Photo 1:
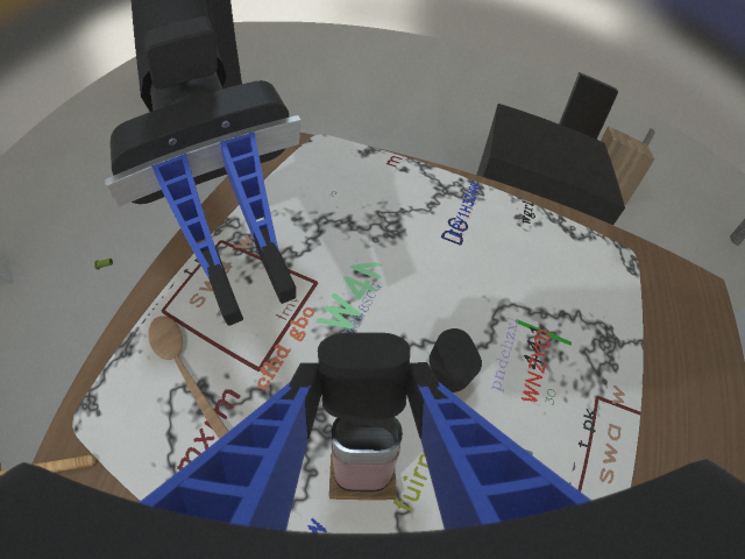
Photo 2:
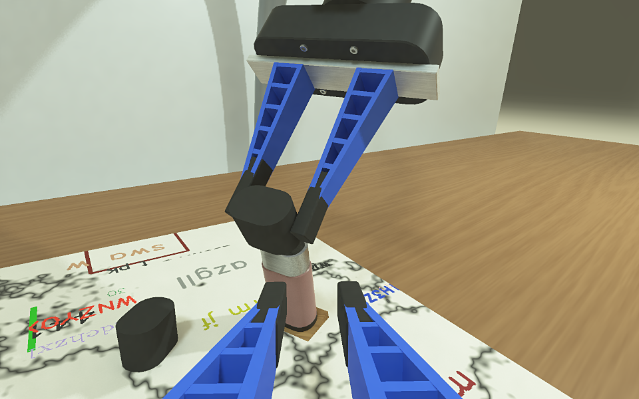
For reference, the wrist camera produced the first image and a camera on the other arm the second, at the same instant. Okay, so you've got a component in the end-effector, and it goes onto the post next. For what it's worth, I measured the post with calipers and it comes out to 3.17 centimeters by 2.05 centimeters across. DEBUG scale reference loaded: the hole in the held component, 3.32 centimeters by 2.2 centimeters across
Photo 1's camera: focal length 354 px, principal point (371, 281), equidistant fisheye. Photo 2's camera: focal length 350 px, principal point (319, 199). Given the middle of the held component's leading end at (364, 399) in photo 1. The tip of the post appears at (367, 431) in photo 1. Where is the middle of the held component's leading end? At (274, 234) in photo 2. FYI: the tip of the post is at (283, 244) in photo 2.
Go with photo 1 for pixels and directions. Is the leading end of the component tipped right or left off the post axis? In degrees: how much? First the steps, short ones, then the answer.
Leading end at (364, 399)
20 mm back along its center line: (364, 362)
If it were straight, that would be at (365, 374)
The difference has a component of 3.0 px left
At about 2.57 px/mm, that's 3.0 / 2.57 = 1.2 mm
Its rear end leans asin(1.2 / 20) = 3° that way, so its leading end points right
Final answer: 3 degrees right

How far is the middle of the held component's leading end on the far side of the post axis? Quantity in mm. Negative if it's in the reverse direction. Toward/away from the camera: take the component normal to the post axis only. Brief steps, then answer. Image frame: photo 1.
Photo 1: leading end at (364, 399), post at (367, 431)
Photo 2: leading end at (274, 234), post at (283, 244)
Let g be the gap along the axis, d the offset away from photo 1's camera, and s the offset to the right in photo 1
s ≈ -2.4 mm
In photo 1 it looks 13.8 mm out along the axis: 0.41 g + 0.91 d + 0.02 s = 13.8
In photo 2 it looks 6.5 mm out along the axis: 0.8 g - 0.43 d + 0.41 s = 6.5
Solving: g = 14.1 mm, d = 8.9 mm
Final answer: 8.9

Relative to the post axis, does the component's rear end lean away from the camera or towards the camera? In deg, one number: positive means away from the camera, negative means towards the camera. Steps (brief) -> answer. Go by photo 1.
If it were straight, the component would be seen about 30° from end-on
It's seen about 47° from end-on
Its rear end leans 47 - 30 = 17° away from the camera, so its leading end points towards the camera
Final answer: 17

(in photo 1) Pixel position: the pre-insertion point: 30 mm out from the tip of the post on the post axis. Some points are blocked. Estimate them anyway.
(370, 399)

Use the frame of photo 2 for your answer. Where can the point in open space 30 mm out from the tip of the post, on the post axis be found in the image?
(276, 202)

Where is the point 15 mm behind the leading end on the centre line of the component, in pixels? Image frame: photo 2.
(266, 218)

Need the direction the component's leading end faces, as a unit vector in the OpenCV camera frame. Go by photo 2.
[0.18, 0.67, 0.72]

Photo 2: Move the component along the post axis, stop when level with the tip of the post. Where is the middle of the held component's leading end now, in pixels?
(277, 253)

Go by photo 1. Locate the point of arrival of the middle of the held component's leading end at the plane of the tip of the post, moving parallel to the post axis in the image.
(363, 414)

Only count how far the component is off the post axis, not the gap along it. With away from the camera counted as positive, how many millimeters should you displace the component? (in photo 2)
7.9 mm

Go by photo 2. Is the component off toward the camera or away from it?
toward
